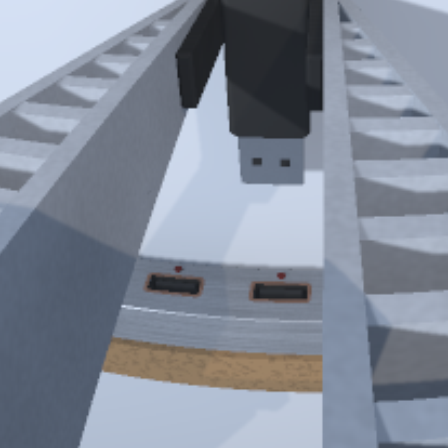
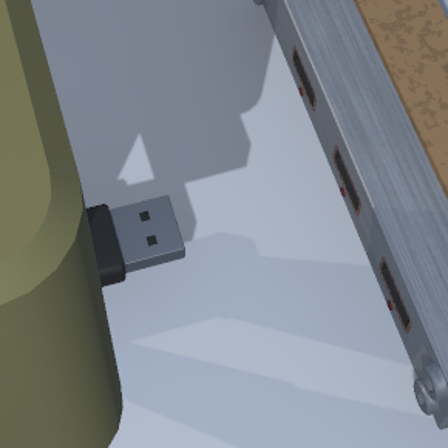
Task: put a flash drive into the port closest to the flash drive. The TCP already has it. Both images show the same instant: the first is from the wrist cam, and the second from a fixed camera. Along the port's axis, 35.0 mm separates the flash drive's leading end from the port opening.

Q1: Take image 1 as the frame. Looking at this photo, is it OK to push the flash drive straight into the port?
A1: Yes. It's lined up and straight, so push it straight in.
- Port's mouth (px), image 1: (280, 292)
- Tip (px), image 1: (273, 178)
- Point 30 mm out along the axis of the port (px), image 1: (274, 197)
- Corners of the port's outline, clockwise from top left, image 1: (254, 283), (307, 285), (306, 300), (252, 298)
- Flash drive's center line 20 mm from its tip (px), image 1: (269, 91)
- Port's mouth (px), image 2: (346, 180)
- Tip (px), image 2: (176, 225)
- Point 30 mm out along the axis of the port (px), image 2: (201, 219)
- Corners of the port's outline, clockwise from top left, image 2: (337, 147), (359, 201), (356, 212), (334, 159)
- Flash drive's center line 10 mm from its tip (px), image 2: (127, 238)
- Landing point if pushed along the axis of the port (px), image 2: (346, 180)
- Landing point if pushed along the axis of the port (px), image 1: (280, 292)
